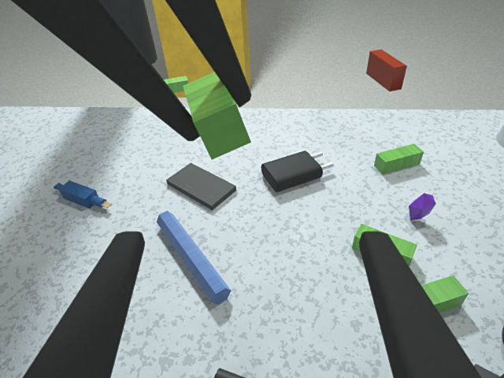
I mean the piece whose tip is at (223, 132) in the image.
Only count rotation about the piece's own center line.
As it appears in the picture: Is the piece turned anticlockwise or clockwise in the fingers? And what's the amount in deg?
Clockwise, 12°
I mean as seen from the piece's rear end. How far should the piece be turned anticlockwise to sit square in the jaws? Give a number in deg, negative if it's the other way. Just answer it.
-12
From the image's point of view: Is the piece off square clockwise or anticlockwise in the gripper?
Clockwise
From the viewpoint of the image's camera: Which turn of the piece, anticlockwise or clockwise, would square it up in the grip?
Anticlockwise
